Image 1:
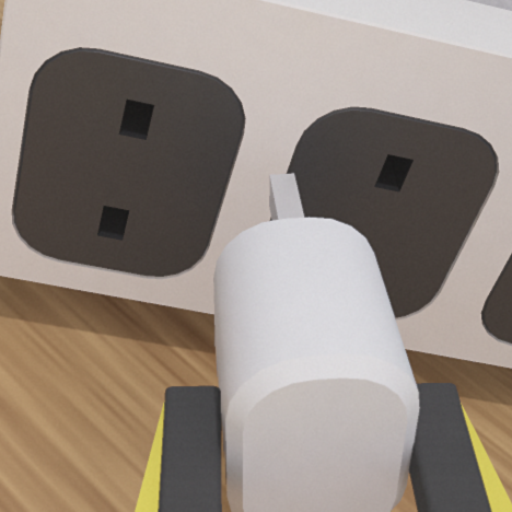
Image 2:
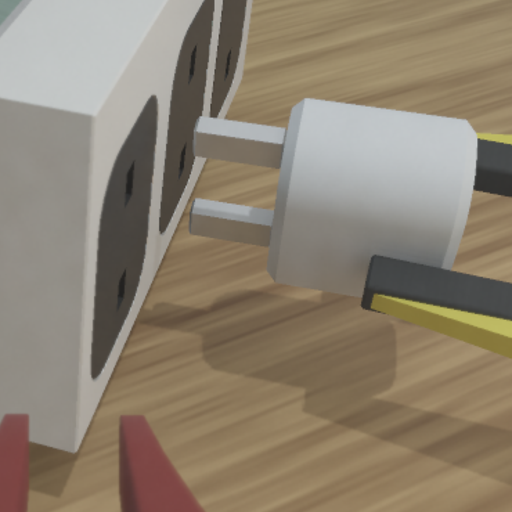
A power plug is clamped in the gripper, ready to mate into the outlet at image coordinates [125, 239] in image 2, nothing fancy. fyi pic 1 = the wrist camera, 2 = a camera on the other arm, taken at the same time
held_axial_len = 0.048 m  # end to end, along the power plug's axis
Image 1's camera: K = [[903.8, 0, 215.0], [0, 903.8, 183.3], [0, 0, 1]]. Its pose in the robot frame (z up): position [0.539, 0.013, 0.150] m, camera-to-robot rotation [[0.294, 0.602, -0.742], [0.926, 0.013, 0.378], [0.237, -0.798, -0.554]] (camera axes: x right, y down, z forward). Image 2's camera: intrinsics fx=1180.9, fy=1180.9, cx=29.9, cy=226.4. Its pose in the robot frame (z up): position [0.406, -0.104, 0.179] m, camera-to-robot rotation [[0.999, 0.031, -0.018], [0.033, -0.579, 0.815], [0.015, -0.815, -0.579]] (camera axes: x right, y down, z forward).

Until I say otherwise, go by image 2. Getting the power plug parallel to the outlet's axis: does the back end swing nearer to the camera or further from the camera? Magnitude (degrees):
2° nearer
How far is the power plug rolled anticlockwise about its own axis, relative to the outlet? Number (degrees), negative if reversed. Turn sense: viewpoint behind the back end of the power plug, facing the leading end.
+15
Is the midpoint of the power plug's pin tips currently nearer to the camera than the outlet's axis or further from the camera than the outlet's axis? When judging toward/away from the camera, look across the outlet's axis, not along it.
further
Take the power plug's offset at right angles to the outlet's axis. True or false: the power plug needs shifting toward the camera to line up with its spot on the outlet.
True
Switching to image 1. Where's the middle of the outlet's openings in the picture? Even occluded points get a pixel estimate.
[124, 173]
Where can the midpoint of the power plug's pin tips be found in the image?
[279, 240]
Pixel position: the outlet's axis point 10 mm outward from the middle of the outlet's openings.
[119, 208]
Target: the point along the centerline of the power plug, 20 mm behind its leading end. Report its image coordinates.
[294, 320]
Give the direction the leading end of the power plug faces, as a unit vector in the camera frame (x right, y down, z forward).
[-0.06, -0.57, 0.82]
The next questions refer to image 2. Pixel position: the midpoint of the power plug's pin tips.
[192, 177]
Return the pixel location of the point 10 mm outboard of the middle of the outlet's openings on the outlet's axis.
[183, 251]
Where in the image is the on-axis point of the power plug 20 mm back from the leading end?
[300, 194]
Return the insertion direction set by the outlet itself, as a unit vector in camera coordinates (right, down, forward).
[-0.94, -0.21, 0.26]
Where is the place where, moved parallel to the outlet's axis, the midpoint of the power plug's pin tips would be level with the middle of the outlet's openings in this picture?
[165, 171]
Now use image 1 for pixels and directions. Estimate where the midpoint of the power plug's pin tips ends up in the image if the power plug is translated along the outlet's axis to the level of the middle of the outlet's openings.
[277, 221]
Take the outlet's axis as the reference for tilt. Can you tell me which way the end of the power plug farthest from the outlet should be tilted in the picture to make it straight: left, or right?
Left
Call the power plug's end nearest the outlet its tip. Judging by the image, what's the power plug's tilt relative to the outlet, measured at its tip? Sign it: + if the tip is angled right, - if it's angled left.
-3°
